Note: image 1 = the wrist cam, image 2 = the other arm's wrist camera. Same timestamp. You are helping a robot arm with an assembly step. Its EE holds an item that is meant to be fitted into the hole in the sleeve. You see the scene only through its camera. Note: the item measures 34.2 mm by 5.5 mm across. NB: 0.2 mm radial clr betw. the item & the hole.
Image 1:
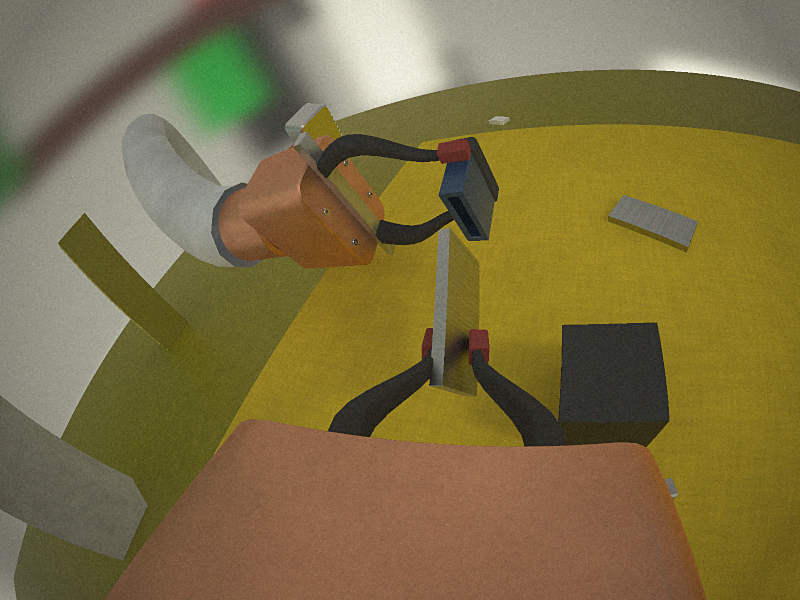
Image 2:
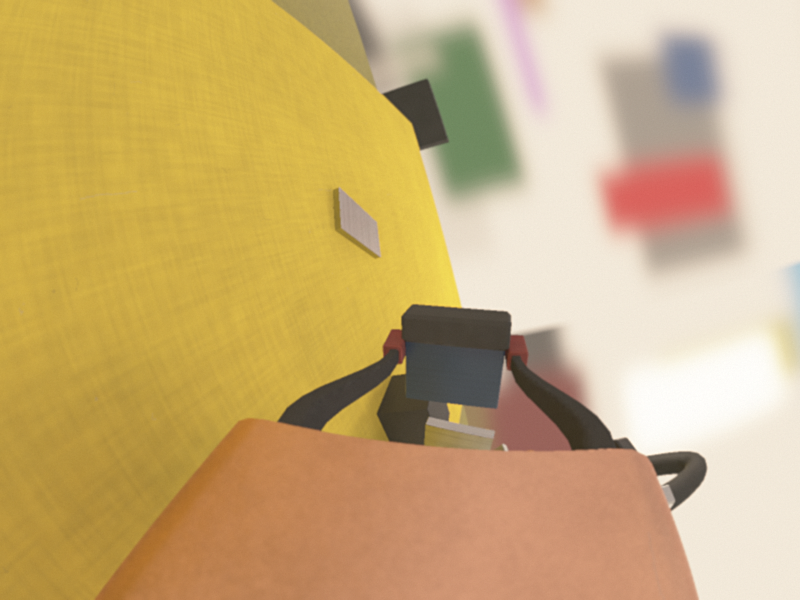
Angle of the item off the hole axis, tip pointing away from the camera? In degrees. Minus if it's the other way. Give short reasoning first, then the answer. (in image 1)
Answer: If it were straight, the item would be seen about 60° from end-on
It's seen about 59° from end-on
Its tail end leans 60 - 59 = 1° toward the camera, so its tip points away from the camera
So: 1
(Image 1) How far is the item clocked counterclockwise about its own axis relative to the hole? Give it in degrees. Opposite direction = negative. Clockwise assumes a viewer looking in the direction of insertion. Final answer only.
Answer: 3
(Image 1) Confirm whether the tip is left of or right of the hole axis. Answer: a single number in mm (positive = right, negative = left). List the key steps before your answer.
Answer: Tip at (460, 247), hole at (465, 218)
Gap along the axis ≈ 20.6 mm
Pushed straight in, it lands at (467, 213)
Its miss has a component of 1.0 px right
Scale that way ≈ 1.94 px/mm
Offset = 1.0 / 1.94 = 0.5 mm
So: 0.5
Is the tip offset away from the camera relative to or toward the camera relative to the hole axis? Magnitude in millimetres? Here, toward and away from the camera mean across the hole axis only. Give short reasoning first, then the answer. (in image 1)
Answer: Image 1: tip at (460, 247), hole at (465, 218)
Image 2: tip at (460, 427), hole at (452, 395)
Let g be the gap along the axis, d the offset away from image 1's camera, and s the offset to the right in image 1
s ≈ 0.5 mm
In image 1 it looks 13.7 mm out along the axis: 0.82 g + 0.58 d = 13.7
In image 2 it looks 4.8 mm across the axis (right is positive): -0.93 d - 0.36 s = 4.8
Solving: g = 20.5 mm, d = -5.4 mm
So: 5.4 mm toward
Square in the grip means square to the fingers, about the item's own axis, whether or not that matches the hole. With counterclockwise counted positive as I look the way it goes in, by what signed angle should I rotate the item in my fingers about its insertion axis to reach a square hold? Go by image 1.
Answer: -24°
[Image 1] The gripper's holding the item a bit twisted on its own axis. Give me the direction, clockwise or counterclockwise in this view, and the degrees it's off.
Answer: Counterclockwise, 24°
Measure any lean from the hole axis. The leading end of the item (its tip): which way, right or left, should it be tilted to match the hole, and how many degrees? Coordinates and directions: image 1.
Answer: Right, 10°
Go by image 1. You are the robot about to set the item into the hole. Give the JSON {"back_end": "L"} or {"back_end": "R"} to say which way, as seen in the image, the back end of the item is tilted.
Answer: {"back_end": "R"}
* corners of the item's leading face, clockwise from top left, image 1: (438, 230), (449, 227), (479, 261), (469, 263)
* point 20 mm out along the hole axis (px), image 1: (458, 251)
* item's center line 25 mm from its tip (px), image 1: (459, 295)
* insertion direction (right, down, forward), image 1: [0.26, -0.91, 0.32]
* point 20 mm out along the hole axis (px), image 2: (450, 429)
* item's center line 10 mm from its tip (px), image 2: (458, 440)
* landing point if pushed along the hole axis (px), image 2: (463, 393)
